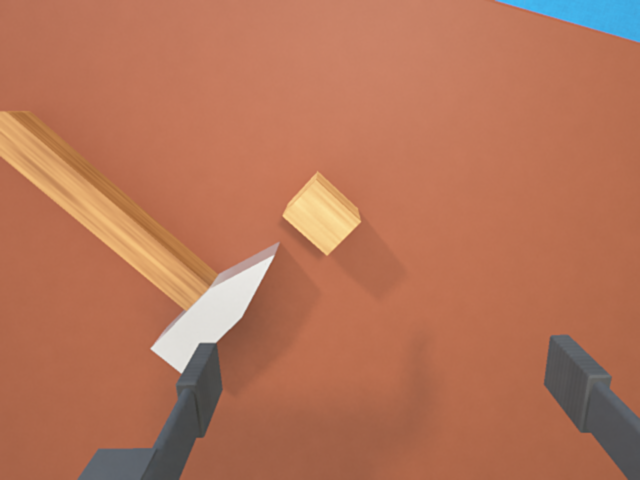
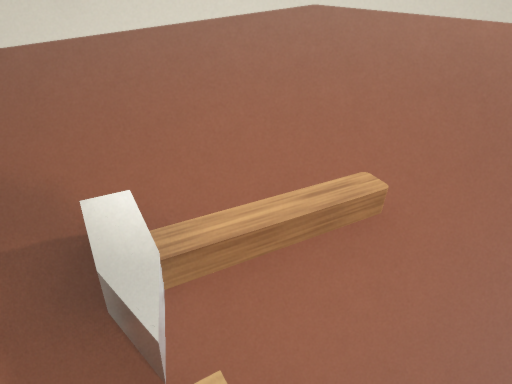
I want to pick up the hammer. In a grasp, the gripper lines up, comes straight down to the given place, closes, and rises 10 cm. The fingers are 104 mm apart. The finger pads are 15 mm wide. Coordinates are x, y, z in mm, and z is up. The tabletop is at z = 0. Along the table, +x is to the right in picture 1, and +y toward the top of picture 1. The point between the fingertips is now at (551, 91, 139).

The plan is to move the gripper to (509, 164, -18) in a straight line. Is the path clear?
No
